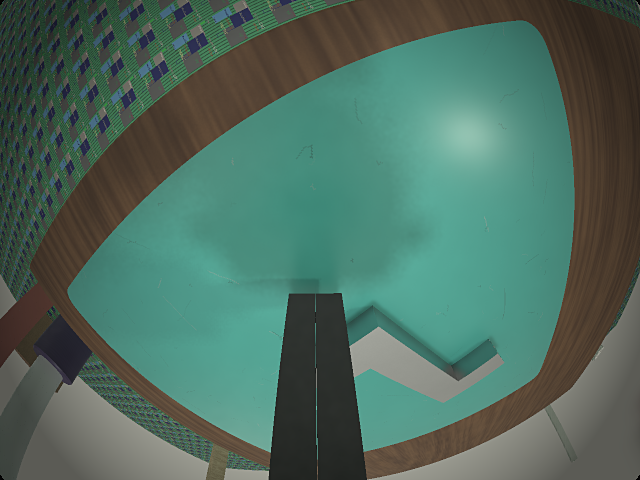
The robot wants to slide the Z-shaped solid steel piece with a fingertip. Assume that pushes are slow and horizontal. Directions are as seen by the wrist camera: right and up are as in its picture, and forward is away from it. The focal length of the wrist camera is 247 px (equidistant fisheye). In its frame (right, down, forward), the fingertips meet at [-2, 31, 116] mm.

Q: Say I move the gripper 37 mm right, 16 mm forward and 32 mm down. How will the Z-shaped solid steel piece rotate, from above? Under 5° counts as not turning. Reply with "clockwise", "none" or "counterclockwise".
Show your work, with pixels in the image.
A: The push goes from [315, 304] to [380, 347].
In the image, it goes mostly right.
The center of mass is at [417, 367]. Projected to the push's height, it's at [419, 371].
The push's line passes through the center of mass.
Pushing right, through the center of mass, slides it with almost no turn.
Answer: none
